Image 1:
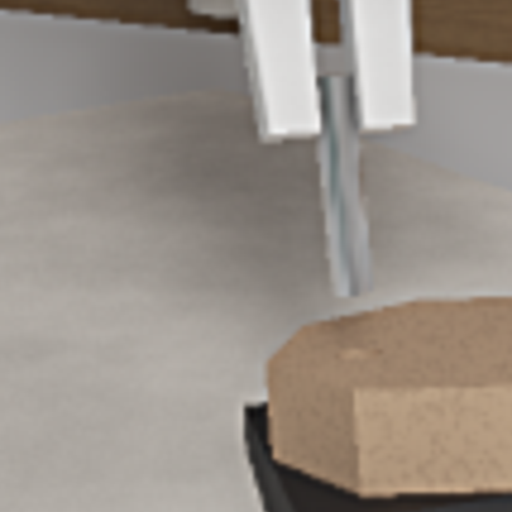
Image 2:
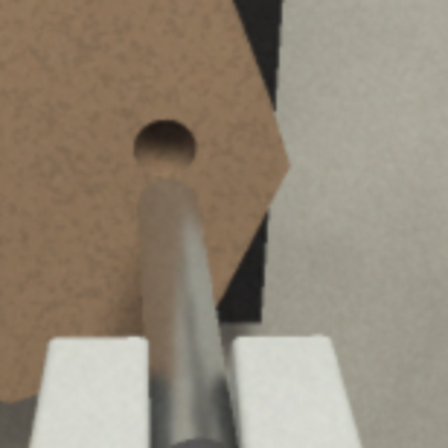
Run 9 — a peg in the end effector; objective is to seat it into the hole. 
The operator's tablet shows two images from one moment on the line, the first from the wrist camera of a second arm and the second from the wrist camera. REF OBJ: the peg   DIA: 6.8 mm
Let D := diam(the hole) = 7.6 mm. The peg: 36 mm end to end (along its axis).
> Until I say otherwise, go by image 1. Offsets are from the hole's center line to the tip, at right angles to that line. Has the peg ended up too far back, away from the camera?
Yes
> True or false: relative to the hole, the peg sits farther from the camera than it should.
True
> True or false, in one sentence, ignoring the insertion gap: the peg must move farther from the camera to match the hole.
False, it must not move farther from the camera.
